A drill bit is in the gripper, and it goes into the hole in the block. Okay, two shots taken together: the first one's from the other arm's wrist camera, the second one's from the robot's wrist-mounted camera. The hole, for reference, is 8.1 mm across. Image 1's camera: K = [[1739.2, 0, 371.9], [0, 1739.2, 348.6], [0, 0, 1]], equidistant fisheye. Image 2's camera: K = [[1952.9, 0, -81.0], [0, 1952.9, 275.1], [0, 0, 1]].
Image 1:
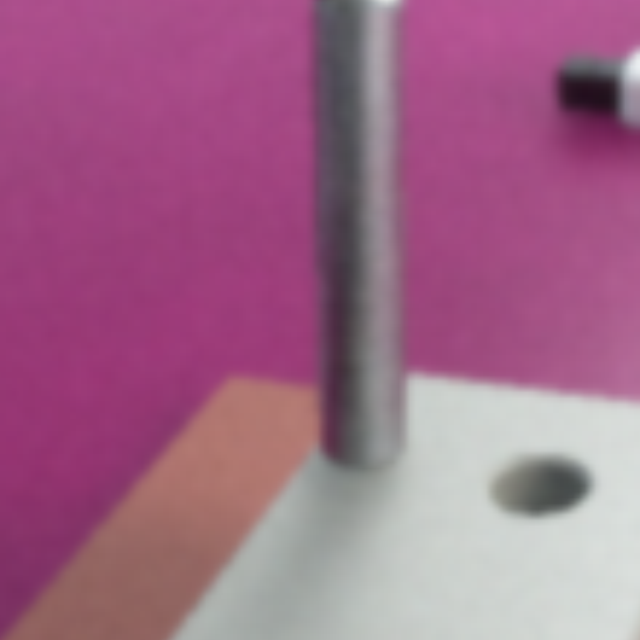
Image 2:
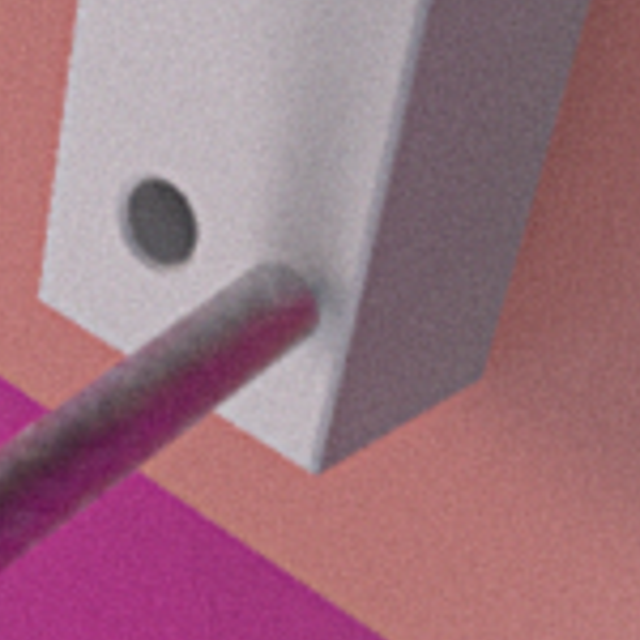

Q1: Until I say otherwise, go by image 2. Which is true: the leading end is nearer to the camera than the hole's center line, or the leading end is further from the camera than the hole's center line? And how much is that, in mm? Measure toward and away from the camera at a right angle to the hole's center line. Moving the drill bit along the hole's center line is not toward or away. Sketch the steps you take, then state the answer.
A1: Image 2: leading end at (289, 296), hole at (157, 224)
Image 1: leading end at (363, 456), hole at (537, 483)
Let g be the gap along the axis, d the offset away from image 2's camera, and s the offset downward in image 2
s ≈ 10.0 mm
In image 2 it looks -7.4 mm out along the axis: 0.72 g + 0.69 d - 0.03 s = -7.4
In image 1 it looks -14.4 mm across the axis (right is positive): 0.89 d - 0.46 s = -14.4
Solving: g = 0.7 mm, d = -11.0 mm
=> 11.0 mm nearer

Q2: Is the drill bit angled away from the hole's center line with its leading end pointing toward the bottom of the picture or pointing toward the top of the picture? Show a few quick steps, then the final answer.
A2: Leading end at (289, 296)
30 mm back along its center line: (25, 491)
If it were straight, that would be at (25, 427)
The difference has a component of 60.6 px toward the bottom of the picture
At about 13.89 px/mm, that's 60.6 / 13.89 = 4.4 mm
Its rear end leans asin(4.4 / 30) = 8° that way, so its leading end points toward the top of the picture
=> Up

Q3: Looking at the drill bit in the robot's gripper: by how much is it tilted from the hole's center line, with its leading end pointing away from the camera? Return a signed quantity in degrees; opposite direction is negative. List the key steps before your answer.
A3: Leading end at (289, 296)
30 mm back along its center line: (25, 491)
If it were straight, that would be at (25, 427)
The difference has a component of 34.2 px further from the camera
At about 8.41 px/mm, that's 34.2 / 8.41 = 4.1 mm
Its rear end leans asin(4.1 / 30) = 8° that way, so its leading end points nearer to the camera
=> -8

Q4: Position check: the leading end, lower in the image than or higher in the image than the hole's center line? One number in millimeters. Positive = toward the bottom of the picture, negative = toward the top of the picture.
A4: 10.0
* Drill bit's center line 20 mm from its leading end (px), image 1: (360, 223)
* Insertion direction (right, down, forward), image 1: [0.08, 0.87, 0.49]
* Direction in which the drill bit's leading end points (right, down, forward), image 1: [0.01, 0.95, 0.31]
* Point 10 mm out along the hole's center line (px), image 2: (76, 259)
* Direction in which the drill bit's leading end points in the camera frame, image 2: [0.74, -0.47, 0.49]
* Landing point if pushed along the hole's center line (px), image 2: (294, 293)
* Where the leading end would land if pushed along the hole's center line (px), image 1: (363, 463)
